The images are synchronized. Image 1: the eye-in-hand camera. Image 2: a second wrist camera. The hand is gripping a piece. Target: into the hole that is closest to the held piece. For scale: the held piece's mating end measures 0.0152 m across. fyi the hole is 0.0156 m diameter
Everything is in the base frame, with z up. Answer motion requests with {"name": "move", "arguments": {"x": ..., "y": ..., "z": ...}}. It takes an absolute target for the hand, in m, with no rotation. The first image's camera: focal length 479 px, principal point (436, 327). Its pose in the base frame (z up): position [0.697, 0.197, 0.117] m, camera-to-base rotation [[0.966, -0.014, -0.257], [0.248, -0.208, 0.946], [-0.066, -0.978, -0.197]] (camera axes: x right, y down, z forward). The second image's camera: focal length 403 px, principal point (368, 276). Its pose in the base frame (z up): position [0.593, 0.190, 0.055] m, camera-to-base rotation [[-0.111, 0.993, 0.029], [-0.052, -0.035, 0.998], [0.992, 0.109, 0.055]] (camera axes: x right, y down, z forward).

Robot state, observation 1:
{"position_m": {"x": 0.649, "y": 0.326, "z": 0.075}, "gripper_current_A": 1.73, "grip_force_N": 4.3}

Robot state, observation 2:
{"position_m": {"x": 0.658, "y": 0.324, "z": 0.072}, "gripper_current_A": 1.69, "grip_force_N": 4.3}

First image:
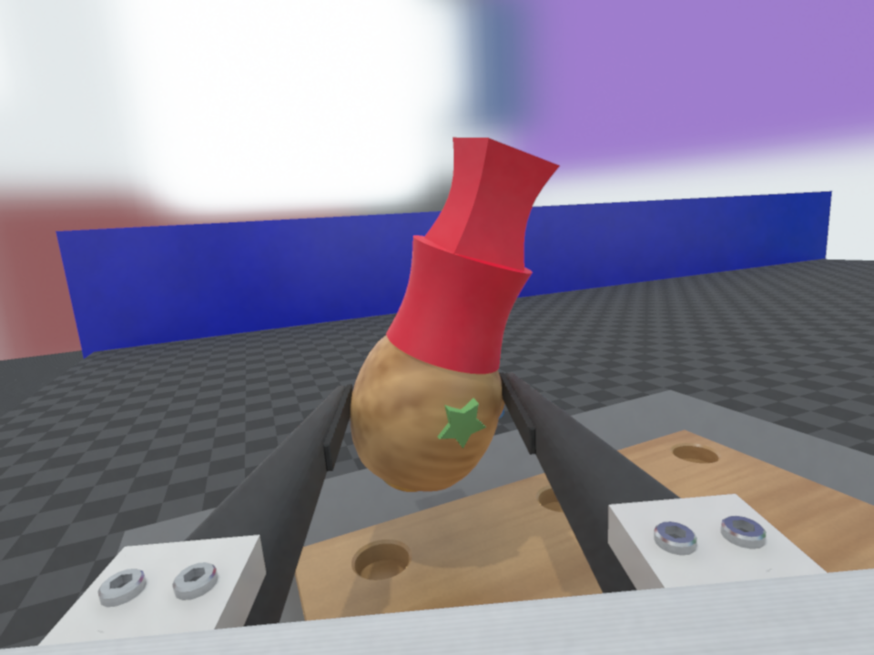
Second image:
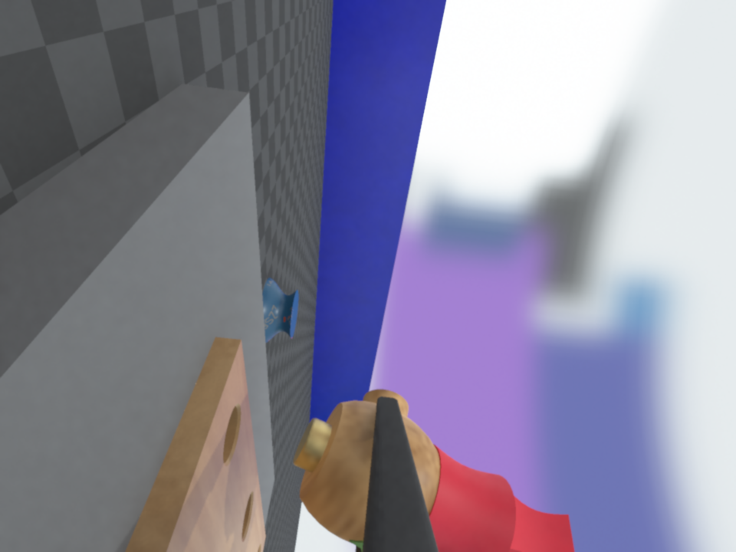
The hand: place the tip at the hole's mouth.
{"name": "move", "arguments": {"x": 0.653, "y": 0.314, "z": 0.052}}
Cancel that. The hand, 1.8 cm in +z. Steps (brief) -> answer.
Now at {"x": 0.658, "y": 0.324, "z": 0.072}
Move by {"x": 0.000, "y": 0.000, "z": 0.018}
x: 0.658 + 0.000 = 0.658
y: 0.324 + 0.000 = 0.324
z: 0.072 + 0.018 = 0.090
=> {"name": "move", "arguments": {"x": 0.658, "y": 0.324, "z": 0.090}}
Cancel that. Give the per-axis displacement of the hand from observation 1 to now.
{"x": 0.009, "y": -0.002, "z": -0.003}
